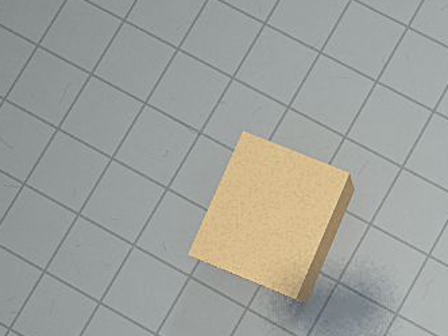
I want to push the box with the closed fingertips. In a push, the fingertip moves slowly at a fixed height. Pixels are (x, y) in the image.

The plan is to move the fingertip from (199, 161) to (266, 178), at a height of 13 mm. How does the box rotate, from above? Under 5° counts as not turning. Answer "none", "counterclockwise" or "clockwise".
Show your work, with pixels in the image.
In the image, it goes mostly right.
The center of mass is at (275, 220).
The push's line passes above the center of mass.
Pushing right, above the center of mass, turns it clockwise.
Answer: clockwise
